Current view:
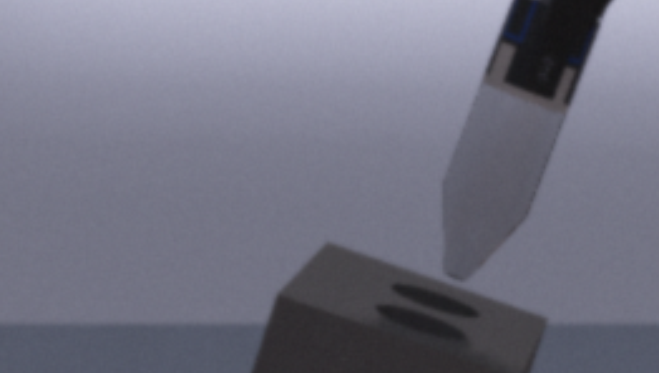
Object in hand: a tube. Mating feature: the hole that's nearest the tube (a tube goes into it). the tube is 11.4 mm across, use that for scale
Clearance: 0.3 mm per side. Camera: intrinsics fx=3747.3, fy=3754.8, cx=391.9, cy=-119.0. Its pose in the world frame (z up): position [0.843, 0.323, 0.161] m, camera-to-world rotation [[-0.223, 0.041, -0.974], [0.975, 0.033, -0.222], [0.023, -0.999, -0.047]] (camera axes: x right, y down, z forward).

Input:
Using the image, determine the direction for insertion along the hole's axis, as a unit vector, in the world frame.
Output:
[0.03, -0.29, -0.96]
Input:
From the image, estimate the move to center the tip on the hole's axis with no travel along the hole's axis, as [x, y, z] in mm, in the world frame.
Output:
[4.8, -1.5, 0.6]
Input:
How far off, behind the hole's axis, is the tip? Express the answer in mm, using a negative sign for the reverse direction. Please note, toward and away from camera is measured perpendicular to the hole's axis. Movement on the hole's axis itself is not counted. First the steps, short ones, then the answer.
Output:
Tip at [455, 277], hole at [420, 322]
Gap along the axis ≈ 5.9 mm
Pushed straight in, it lands at [440, 321]
Its miss has a component of 6.7 px away from the viewer
Scale that way ≈ 1.51 px/mm
Offset = 6.7 / 1.51 = 4.4 mm
Answer: 4.4
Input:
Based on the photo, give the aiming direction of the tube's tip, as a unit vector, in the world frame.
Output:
[0.10, -0.32, -0.94]
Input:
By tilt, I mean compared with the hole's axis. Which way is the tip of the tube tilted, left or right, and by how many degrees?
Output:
Left, 3 degrees
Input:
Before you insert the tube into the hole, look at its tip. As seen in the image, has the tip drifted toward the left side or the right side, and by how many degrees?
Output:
The left side, 3 degrees
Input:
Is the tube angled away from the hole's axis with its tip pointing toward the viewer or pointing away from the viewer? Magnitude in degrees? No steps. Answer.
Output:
4° toward
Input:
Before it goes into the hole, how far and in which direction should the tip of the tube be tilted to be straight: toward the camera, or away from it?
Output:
4° away from the camera
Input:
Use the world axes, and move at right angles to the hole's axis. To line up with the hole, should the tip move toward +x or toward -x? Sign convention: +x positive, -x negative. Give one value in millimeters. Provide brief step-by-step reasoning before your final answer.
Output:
Move to the right ≈ -2.3 mm, along [-0.15, 0.94, -0.29]
Move away from the viewer ≈ -4.5 mm, along [-0.99, -0.16, 0.02]
x: -2.3 × -0.15 + -4.5 × -0.99 = 4.8 mm
Answer: 4.8
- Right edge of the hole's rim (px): [466, 337]
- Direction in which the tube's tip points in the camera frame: [-0.36, 0.93, 0.02]
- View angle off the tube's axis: 84°
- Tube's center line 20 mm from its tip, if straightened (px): [505, 126]
